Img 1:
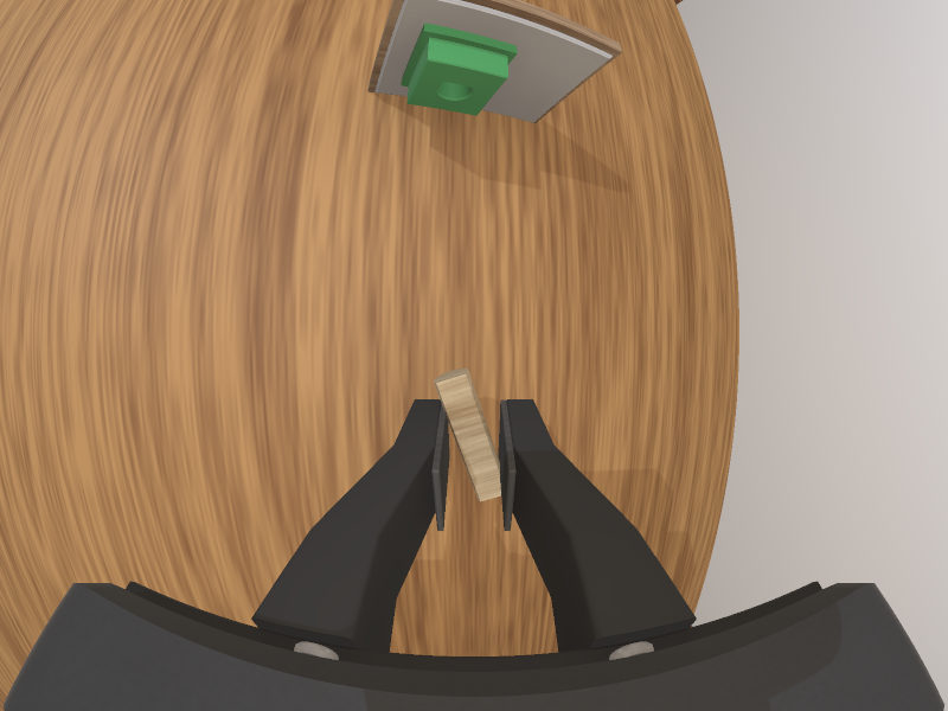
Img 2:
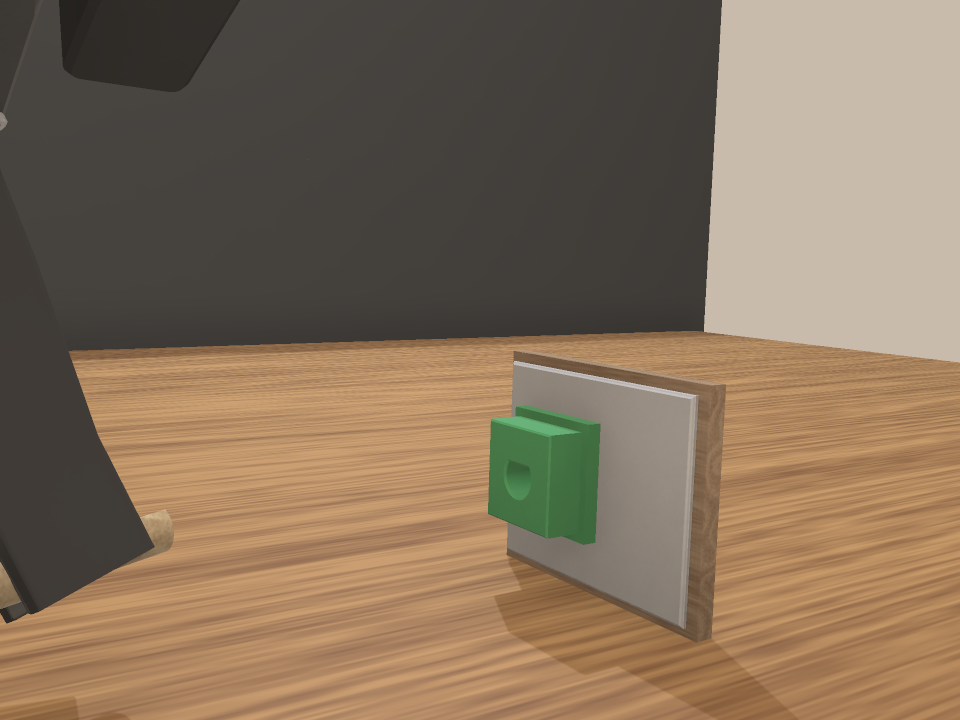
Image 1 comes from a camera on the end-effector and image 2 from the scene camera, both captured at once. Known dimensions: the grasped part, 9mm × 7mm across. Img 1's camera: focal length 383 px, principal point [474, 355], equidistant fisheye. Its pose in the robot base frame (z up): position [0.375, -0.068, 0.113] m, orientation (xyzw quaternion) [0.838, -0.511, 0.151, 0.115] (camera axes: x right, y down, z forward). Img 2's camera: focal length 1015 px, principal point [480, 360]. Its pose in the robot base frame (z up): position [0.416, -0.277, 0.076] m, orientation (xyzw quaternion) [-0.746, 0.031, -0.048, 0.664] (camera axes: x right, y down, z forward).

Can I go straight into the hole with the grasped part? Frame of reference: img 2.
No. Swing the grasped part's rear end 9 deg up in the image and 19 deg away from the camera, pivoting on its tip. Turn it 22 deg clockwise, as seen from its rear end. Move the grasped part 0.8 mm up in the image. Then guide it straight in.
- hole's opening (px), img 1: [454, 90]
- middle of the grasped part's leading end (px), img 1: [451, 375]
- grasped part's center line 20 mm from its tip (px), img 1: [475, 445]
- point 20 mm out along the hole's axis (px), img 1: [453, 149]
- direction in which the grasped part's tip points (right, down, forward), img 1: [-0.30, -0.93, -0.23]
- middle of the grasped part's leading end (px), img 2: [157, 527]
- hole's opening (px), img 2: [517, 476]
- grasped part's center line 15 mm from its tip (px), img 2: [81, 552]
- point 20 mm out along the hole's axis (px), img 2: [439, 486]
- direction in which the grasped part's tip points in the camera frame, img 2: [0.58, -0.14, 0.80]
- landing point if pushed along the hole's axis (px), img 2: [517, 480]
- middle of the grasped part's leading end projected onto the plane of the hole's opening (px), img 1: [454, 92]
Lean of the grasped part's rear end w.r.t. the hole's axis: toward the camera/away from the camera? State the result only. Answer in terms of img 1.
away
